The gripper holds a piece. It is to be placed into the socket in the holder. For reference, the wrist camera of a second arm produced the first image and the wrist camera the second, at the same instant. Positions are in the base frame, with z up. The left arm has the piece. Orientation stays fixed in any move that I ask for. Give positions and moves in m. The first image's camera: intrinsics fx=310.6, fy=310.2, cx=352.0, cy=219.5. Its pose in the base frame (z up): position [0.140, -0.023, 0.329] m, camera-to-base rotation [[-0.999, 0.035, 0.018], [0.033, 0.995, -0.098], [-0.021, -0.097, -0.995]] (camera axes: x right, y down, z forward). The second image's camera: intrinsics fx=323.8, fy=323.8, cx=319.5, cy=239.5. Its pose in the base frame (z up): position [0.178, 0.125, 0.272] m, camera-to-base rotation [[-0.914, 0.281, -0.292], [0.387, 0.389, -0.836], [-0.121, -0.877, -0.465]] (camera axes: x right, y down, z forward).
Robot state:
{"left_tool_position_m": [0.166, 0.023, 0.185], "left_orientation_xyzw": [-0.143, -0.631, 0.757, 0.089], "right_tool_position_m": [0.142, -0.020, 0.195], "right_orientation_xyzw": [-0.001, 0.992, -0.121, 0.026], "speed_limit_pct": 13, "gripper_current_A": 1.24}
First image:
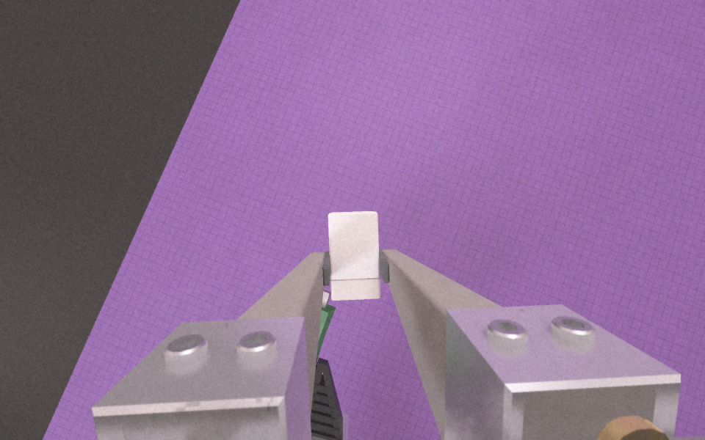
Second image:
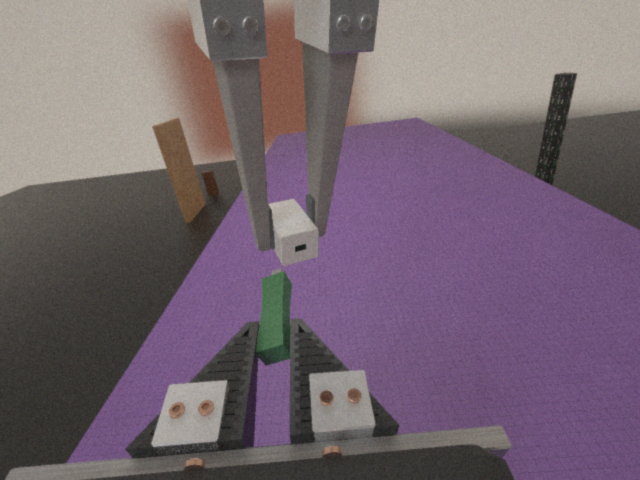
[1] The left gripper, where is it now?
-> [0.166, 0.023, 0.185]

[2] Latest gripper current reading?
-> 1.24 A
